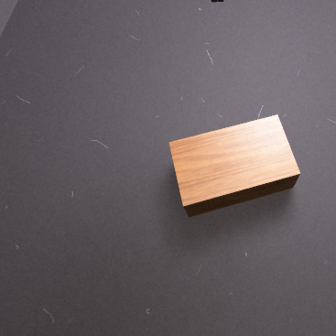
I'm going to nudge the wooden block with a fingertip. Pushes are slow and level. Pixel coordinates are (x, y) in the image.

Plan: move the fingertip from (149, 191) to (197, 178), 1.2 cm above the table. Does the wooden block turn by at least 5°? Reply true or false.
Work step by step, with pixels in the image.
In the image, it goes mostly right.
The center of mass is at (233, 165).
The push's line passes through the center of mass.
Pushing right, through the center of mass, slides it with almost no turn.
Answer: false
